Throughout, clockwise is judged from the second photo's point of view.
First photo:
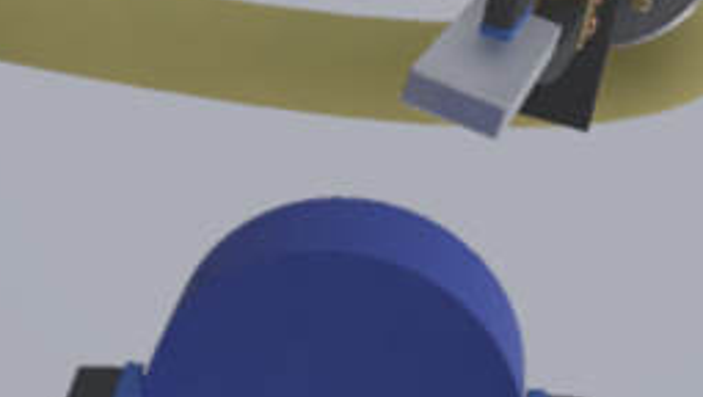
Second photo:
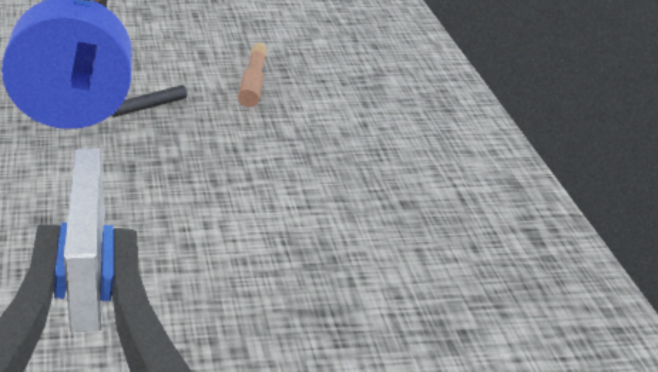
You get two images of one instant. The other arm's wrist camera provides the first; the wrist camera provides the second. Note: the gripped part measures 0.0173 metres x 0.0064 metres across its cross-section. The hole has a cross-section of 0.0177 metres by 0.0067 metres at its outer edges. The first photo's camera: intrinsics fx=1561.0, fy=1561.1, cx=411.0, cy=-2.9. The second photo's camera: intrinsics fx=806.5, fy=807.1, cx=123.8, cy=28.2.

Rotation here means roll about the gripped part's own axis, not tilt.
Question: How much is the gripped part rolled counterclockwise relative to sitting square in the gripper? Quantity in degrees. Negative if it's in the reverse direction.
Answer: 6.8
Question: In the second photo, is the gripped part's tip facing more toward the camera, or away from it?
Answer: away
